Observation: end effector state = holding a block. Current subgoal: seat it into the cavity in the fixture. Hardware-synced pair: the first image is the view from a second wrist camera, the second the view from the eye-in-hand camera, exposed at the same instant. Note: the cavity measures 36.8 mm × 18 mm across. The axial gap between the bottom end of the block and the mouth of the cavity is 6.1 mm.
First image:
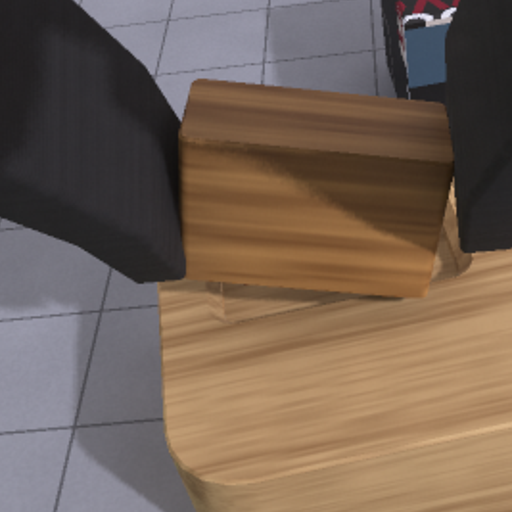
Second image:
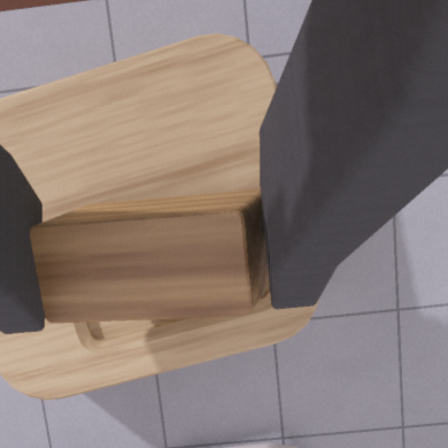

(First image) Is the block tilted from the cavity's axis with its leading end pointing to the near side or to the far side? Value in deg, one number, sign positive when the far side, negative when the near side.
-3
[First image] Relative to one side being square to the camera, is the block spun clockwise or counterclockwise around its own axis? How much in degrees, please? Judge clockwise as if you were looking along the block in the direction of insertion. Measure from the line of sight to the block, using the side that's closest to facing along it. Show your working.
Across its leading end, its midline runs from [186, 245] to [424, 266]
Square to the camera, that would run from [187, 243] to [424, 268]
So it's rolled about 2° counterclockwise
So: 2 deg counterclockwise
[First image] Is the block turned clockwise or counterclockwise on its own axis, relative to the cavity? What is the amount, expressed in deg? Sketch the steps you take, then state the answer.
Across its leading end, its midline runs from [186, 245] to [424, 266]
Matched to the cavity, that would run from [185, 258] to [421, 253]
So it's rolled about 10° clockwise
So: 10 deg clockwise
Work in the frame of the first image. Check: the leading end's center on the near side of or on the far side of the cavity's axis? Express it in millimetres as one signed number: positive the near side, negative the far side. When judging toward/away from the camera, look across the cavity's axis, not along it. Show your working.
Leading end at [306, 255], cavity at [333, 252]
Gap along the axis ≈ 6.1 mm
Pushed straight in, it lands at [312, 285]
Its miss has a component of 29.2 px to the near side
Scale that way ≈ 4.41 px/mm
Offset = 29.2 / 4.41 = 6.6 mm
So: 6.6
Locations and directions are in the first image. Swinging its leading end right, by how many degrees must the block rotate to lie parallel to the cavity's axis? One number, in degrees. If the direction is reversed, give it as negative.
14
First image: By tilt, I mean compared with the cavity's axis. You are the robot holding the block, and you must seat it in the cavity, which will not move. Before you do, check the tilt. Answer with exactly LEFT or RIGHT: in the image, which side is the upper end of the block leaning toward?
RIGHT
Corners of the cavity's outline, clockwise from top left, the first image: [213, 239], [434, 193], [462, 266], [222, 316]
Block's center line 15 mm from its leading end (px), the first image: [315, 168]
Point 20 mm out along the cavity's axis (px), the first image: [314, 146]
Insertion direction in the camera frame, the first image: [0.11, 0.67, 0.74]
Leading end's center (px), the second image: [177, 241]
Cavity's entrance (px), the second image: [168, 277]
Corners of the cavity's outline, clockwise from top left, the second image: [62, 257], [250, 204], [273, 297], [91, 346]
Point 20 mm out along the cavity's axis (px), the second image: [158, 295]
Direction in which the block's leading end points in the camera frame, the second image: [0.27, -0.37, 0.89]
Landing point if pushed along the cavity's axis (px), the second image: [180, 238]
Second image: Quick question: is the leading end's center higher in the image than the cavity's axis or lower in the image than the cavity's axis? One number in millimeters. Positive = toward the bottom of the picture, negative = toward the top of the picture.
-7.4
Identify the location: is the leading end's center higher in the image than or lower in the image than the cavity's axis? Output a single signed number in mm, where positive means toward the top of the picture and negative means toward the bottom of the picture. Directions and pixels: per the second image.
7.4
